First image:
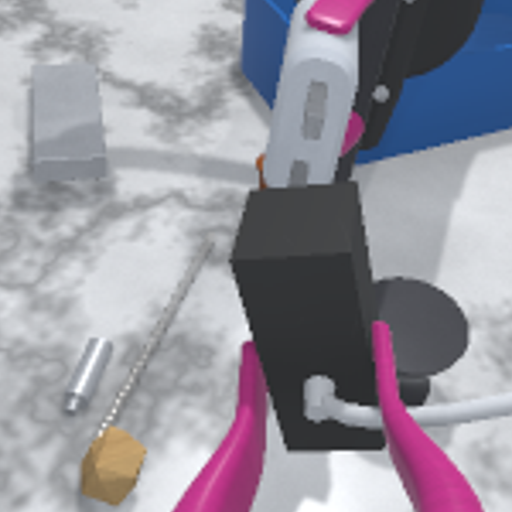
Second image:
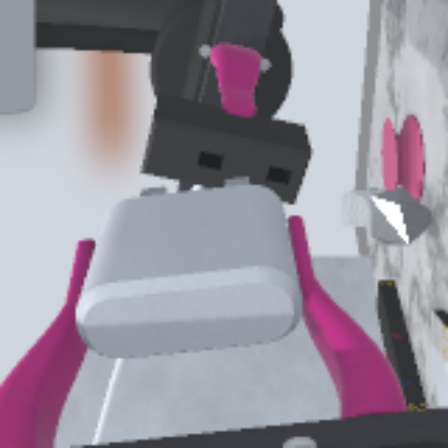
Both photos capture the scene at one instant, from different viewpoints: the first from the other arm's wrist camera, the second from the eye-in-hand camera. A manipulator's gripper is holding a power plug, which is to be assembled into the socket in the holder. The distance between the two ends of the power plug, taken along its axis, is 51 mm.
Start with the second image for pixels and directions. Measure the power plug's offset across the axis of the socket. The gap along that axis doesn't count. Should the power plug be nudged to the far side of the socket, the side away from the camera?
Yes
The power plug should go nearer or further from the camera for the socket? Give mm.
Further, 9.4 mm.
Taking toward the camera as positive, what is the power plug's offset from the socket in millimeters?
9.4 mm
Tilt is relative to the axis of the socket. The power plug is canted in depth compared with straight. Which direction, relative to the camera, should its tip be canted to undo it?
Toward the camera
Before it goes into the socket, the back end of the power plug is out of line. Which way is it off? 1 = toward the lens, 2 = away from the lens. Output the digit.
1
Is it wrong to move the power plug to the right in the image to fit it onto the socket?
No
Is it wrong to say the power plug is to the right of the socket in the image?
Yes
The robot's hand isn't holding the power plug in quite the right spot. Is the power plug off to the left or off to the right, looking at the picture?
It's off to the left.
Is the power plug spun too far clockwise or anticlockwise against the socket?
anticlockwise
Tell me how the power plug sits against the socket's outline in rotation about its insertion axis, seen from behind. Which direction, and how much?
Counterclockwise, 21 degrees
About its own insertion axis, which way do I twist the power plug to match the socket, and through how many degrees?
Clockwise, through 21 degrees.
